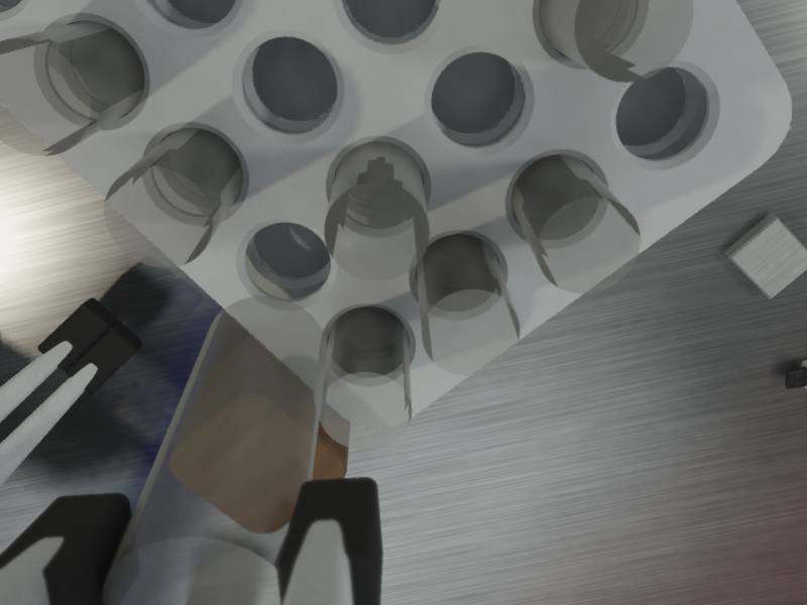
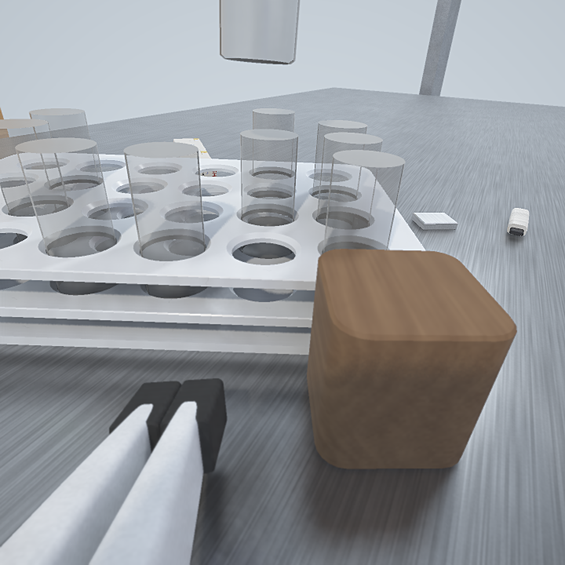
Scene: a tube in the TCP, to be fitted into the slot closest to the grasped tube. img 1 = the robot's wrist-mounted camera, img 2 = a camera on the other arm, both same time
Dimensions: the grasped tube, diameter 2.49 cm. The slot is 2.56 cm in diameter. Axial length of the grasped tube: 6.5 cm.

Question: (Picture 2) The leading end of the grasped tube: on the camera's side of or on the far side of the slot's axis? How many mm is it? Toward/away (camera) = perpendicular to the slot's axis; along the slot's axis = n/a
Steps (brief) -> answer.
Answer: Picture 2: tip at x=257, y=61, slot at x=264, y=247
Picture 1: tip at x=268, y=346, slot at x=286, y=265
Let g be the gap along the axis, d the offset away from picture 2's camera, and s the offset to the right in picture 2
s ≈ -3.0 mm
In picture 2 it looks 61.1 mm out along the axis: 0.9 g + 0.44 d = 61.1
In picture 1 it looks 17.3 mm out along the axis: 0.41 g - 0.82 d + 0.41 s = 17.3
Solving: g = 63.4 mm, d = 9.1 mm
So: Far side, 9.1 mm
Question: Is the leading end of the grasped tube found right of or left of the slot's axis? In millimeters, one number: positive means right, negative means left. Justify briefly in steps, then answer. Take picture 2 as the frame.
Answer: Tip at x=257, y=61, slot at x=264, y=247
Gap along the axis ≈ 63.6 mm
Pushed straight in, it lands at x=256, y=237
Its miss has a component of 7.5 px left
Scale that way ≈ 2.48 px/mm
Offset = 7.5 / 2.48 = 3.0 mm
So: -3.0
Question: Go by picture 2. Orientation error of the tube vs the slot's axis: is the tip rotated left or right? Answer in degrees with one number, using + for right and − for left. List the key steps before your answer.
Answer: Tip at x=257, y=61
10 mm back along its center line: x=258, y=24
If it were straight, that would be at x=257, y=24
The difference has a component of 1.1 px right
At about 3.17 px/mm, that's 1.1 / 3.17 = 0.3 mm
Its back end leans asin(0.3 / 10) = 2° that way, so its tip points left
So: -2
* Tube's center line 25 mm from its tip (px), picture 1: x=249, y=418
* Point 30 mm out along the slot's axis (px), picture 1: x=272, y=311
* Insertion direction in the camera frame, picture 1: [-0.02, -0.43, 0.90]
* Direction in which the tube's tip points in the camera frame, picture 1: [-0.03, -0.47, 0.88]
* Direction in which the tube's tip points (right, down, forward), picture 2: [-0.07, 0.84, 0.53]
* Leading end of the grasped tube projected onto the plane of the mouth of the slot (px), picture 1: x=300, y=238
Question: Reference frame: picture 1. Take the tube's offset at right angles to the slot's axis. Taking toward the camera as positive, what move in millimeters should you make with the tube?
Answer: -9.5 mm
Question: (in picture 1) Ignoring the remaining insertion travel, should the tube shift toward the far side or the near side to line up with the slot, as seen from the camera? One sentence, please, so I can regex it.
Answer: It should shift toward the far side.
